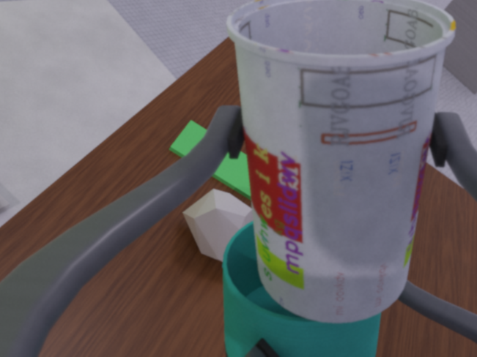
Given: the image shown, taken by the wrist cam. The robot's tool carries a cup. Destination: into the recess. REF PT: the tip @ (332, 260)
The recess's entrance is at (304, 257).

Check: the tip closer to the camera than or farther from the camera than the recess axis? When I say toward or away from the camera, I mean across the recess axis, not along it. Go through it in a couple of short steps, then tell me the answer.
Tip at (332, 260), recess at (304, 257)
Gap along the axis ≈ 4.7 mm
Pushed straight in, it lands at (331, 273)
Its miss has a component of 13.5 px closer to the camera
Scale that way ≈ 2.18 px/mm
Offset = 13.5 / 2.18 = 6.2 mm
So: closer
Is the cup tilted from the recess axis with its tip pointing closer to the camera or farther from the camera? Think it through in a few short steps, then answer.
If it were straight, the cup would be seen about 50° from end-on
It's seen about 46° from end-on
Its rear end leans 50 - 46 = 4° closer to the camera, so its tip points farther from the camera
So: farther
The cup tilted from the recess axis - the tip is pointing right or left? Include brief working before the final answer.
Tip at (332, 260)
50 mm back along its center line: (336, 115)
If it were straight, that would be at (343, 110)
The difference has a component of 6.8 px left
At about 3.79 px/mm, that's 6.8 / 3.79 = 1.8 mm
Its rear end leans asin(1.8 / 50) = 2° that way, so its tip points right
So: right
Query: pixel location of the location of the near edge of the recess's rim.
(298, 317)
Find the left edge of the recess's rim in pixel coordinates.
(228, 251)
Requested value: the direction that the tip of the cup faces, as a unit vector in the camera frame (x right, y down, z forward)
[0.01, 0.90, 0.43]
